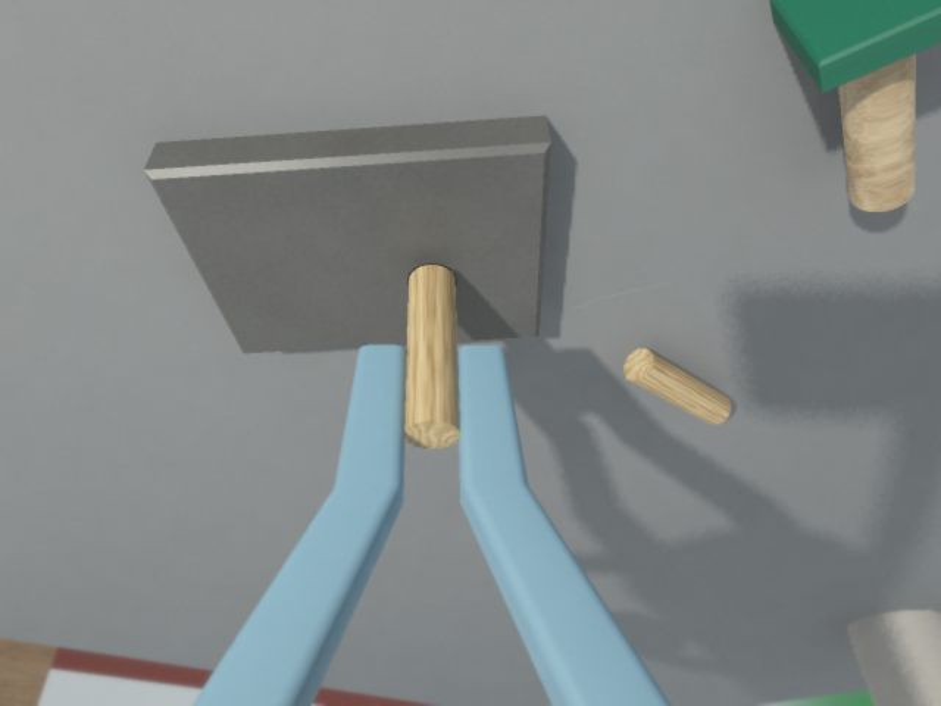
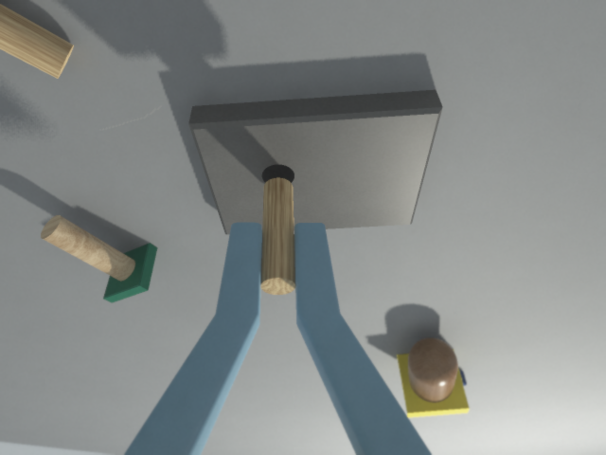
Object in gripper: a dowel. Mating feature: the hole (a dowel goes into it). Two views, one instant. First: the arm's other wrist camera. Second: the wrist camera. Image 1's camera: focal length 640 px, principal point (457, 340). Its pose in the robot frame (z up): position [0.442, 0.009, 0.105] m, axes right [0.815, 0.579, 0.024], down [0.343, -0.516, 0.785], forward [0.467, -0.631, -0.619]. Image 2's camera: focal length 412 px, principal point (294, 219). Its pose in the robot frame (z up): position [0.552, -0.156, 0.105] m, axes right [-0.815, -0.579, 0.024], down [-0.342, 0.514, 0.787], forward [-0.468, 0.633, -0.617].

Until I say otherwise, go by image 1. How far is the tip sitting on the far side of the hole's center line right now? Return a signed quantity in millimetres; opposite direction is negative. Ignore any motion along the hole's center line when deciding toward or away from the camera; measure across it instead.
-2.8

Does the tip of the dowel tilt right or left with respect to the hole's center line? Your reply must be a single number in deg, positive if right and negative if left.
0.0

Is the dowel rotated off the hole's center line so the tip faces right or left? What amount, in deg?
0.0°

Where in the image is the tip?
(432, 281)

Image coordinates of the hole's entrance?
(432, 281)

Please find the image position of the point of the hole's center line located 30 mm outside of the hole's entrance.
(432, 398)

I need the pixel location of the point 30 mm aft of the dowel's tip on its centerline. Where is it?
(432, 402)

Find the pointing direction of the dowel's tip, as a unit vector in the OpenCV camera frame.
[-0.02, -0.78, 0.62]

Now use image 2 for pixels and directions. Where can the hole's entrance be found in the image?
(278, 176)

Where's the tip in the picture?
(278, 188)

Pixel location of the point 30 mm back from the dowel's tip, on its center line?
(278, 265)

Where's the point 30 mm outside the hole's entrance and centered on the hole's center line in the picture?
(278, 252)

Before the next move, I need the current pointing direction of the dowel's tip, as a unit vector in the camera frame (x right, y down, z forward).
[-0.02, -0.79, 0.62]

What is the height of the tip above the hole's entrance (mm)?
2.7 mm

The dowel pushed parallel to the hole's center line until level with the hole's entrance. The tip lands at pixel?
(278, 182)

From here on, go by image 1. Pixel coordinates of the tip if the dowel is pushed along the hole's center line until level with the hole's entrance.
(432, 272)

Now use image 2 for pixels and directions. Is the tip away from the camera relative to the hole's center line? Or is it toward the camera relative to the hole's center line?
away
